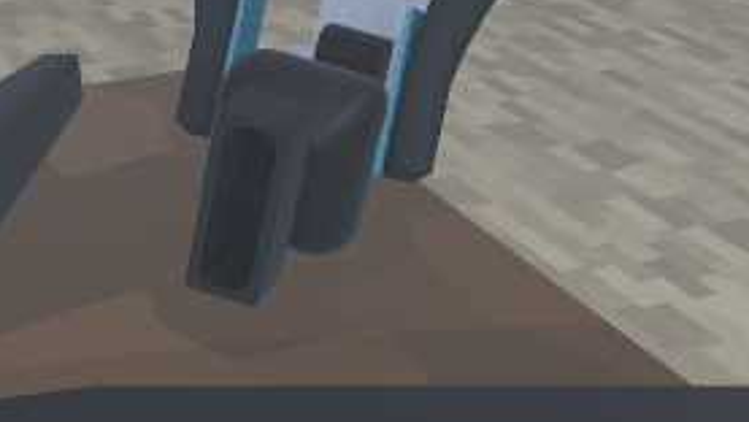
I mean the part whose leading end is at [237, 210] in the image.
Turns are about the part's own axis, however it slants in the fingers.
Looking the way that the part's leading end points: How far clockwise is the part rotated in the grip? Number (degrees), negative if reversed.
-4.3

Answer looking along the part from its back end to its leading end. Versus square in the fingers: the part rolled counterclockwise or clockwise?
Counterclockwise
